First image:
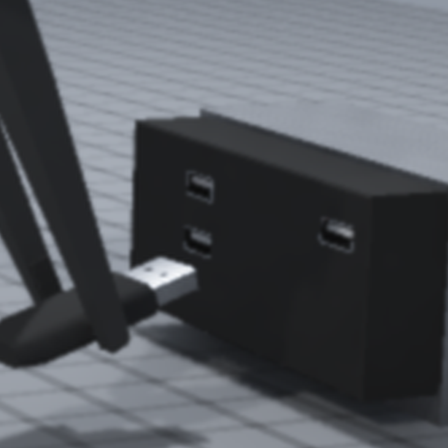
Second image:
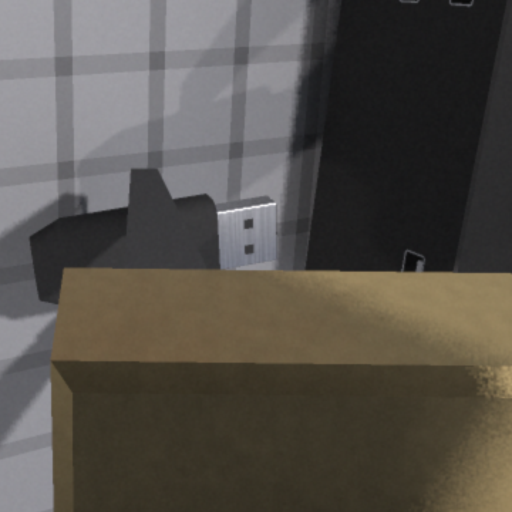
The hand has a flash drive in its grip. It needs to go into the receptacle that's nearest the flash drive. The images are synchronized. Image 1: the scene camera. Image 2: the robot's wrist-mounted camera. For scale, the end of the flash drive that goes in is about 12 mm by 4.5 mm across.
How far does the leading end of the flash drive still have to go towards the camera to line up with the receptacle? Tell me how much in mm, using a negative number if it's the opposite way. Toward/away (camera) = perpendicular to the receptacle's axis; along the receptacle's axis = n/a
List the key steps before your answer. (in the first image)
The first image: tip at (179, 272), receptacle at (336, 234)
The second image: tip at (273, 227), receptacle at (410, 282)
Let g be the gap along the axis, d the offset away from the first image's camera, and s the offset downward in the first image
s ≈ 5.7 mm
In the first image it looks 32.6 mm out along the axis: 0.86 g + 0.5 d = 32.6
In the second image it looks -14.4 mm across the axis (down is positive): -0.97 d - 0.24 s = -14.4
Solving: g = 30.1 mm, d = 13.4 mm
=> 13.4
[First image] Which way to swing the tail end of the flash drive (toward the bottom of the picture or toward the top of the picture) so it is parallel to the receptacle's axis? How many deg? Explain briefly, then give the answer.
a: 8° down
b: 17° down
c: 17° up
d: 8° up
Tip at (179, 272)
30 mm back along its center line: (64, 323)
If it were straight, that would be at (48, 281)
The difference has a component of 42.6 px toward the bottom of the picture
At about 4.91 px/mm, that's 42.6 / 4.91 = 8.7 mm
Its tail end leans asin(8.7 / 30) = 17° that way, so its tip points toward the top of the picture
=> c
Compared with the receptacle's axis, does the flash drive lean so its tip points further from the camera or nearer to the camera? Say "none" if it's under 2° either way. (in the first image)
further
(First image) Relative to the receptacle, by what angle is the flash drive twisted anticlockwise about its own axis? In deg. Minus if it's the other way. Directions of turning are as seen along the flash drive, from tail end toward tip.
-3
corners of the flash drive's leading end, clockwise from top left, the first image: (160, 257), (195, 268), (199, 288), (163, 276)
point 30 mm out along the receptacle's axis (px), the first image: (207, 242)
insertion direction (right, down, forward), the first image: [0.94, -0.07, 0.34]
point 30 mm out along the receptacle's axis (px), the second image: (292, 300)
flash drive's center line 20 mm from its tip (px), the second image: (172, 244)
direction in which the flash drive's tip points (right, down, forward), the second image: [0.98, -0.17, 0.14]
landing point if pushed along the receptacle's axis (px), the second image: (389, 215)
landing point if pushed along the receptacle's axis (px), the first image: (306, 264)
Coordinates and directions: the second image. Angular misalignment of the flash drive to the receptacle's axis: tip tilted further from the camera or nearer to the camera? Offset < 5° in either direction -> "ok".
nearer
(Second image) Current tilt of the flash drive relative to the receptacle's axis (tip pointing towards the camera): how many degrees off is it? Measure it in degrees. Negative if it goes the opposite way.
18
